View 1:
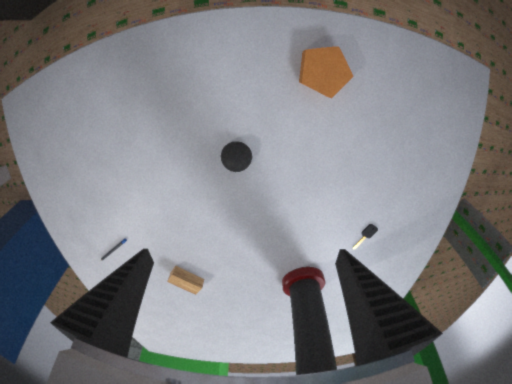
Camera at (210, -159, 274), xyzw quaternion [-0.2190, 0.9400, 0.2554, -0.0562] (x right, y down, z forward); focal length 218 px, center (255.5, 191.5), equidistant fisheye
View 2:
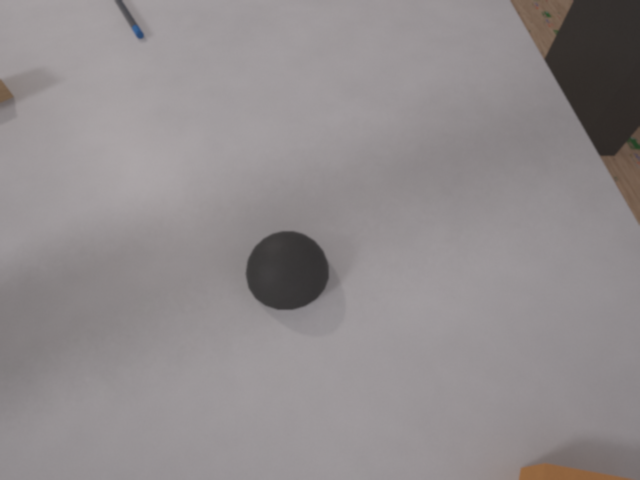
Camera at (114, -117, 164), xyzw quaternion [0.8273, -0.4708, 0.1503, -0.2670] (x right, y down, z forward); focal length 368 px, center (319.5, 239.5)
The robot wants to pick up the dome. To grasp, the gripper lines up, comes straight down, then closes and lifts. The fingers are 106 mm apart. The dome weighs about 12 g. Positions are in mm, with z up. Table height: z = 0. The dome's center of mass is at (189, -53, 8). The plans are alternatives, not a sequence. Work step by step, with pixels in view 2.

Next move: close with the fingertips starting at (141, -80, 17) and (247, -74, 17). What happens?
Open fingertips: (274, 371) and (378, 194)
Their height above the table: 17 mm
Way in: clear.
Between the pads: nothing. They close 5 mm to the side of it.
Answer: The fingers miss it, and close on air.

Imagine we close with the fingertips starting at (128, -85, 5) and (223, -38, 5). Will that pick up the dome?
Open fingertips: (269, 417) and (299, 212)
Their height above the table: 5 mm
Way in: clear.
The fingers overlap it by 17 mm from their tips.
Width at the pads: 41 mm
Once gripped, the pads press on it about 15° from head-on.
Weight: about 12 g
Center of mass: (286, 263), 2 mm horizontally from the middle of where it's gripped
The pads can hold that.
Answer: Yes.
